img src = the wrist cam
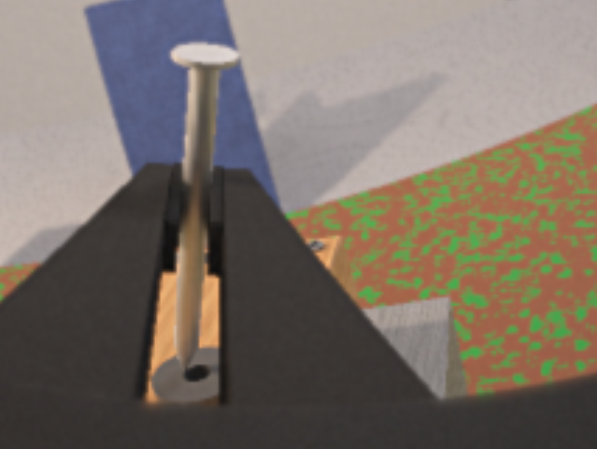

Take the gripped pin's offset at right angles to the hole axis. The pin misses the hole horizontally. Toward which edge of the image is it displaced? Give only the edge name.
left
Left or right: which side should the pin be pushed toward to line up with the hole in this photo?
right
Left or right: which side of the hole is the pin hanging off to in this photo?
left
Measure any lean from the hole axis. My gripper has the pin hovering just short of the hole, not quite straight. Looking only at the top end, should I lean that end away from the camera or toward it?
Away from the camera.
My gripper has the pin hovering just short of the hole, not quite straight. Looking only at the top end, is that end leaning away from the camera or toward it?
Toward the camera.
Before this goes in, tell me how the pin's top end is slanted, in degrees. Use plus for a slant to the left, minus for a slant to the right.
-16.7°
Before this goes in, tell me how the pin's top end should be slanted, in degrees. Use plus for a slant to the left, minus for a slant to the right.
+16.7°
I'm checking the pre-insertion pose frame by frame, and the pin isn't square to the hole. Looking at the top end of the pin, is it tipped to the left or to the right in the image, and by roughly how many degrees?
To the right, about 16.7°
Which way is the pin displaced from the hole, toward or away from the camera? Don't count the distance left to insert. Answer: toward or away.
away
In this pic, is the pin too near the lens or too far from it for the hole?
Too far
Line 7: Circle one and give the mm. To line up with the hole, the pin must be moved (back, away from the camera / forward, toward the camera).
Forward, toward the camera, 1.8 mm
